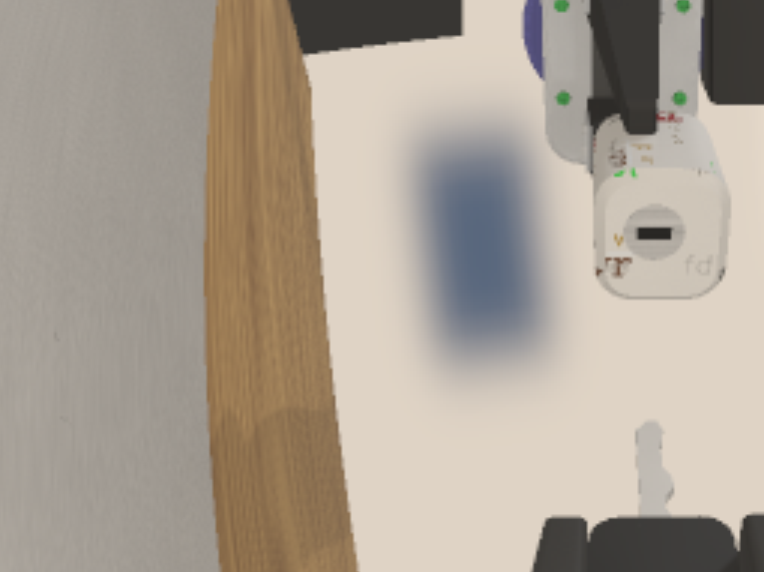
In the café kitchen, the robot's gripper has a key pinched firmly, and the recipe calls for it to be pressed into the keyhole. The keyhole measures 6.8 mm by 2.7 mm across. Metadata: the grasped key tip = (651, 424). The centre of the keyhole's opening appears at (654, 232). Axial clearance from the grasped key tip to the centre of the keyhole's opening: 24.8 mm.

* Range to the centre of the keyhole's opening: 16.8 cm
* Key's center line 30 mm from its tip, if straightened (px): (661, 541)
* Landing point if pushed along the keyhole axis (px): (644, 348)
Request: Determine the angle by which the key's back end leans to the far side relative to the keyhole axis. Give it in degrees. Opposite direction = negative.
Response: 0
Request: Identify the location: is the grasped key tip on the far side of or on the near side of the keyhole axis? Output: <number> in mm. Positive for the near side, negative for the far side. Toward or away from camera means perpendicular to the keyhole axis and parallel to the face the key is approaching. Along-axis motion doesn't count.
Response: -27.7
